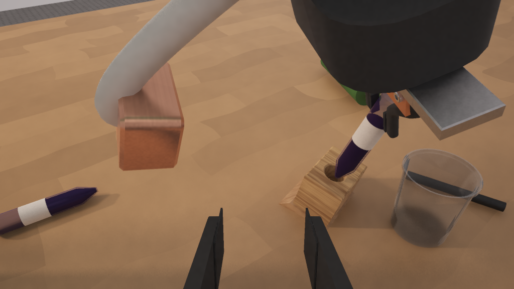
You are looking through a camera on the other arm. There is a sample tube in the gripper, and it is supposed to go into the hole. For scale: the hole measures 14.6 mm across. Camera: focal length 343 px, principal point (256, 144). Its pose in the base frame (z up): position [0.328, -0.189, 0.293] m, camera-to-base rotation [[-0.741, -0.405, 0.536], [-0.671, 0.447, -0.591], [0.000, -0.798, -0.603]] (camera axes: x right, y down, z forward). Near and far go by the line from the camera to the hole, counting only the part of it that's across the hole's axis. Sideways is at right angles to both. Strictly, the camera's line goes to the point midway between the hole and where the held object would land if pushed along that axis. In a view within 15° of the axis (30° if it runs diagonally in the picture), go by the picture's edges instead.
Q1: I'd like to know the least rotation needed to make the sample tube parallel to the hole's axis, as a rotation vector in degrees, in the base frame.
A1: [-6, 5, -1]
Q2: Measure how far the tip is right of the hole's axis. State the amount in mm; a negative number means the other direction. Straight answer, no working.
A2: 2.2
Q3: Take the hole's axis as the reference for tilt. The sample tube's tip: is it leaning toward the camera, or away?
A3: toward
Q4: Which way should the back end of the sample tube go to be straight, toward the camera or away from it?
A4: Toward the camera, by 5°.
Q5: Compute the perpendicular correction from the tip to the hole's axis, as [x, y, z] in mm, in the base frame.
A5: [3.3, -4.4, 0.6]
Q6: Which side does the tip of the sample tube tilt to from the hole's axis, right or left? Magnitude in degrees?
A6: Left, 6 degrees
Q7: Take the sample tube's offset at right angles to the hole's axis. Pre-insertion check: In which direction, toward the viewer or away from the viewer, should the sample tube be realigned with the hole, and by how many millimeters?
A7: Away from the viewer, 5.0 mm
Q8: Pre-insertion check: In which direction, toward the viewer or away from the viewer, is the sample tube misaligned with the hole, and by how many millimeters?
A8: Toward the viewer, 5.0 mm
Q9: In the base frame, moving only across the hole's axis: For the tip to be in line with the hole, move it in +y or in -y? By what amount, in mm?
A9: -y, 4.4 mm
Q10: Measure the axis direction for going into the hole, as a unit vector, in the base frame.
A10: [0.22, 0.02, -0.98]
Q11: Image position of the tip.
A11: (337, 177)
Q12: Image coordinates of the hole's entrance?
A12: (335, 172)
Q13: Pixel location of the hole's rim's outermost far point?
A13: (338, 166)
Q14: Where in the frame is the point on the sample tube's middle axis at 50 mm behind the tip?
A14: (378, 120)
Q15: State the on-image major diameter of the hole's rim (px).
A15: 22 px
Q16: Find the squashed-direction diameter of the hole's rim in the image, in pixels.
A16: 15 px
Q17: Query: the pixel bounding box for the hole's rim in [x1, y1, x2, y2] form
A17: [324, 164, 346, 181]
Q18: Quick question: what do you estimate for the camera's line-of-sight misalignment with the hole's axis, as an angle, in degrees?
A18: 46 degrees
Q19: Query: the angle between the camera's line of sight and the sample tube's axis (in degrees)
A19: 51 degrees
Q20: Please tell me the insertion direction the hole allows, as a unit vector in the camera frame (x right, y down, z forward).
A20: [-0.17, 0.70, 0.69]
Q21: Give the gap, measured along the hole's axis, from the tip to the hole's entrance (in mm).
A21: 1.8 mm
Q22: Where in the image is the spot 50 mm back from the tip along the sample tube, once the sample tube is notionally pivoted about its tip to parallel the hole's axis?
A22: (367, 119)
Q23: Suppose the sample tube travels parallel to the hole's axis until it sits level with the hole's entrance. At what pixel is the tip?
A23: (336, 178)
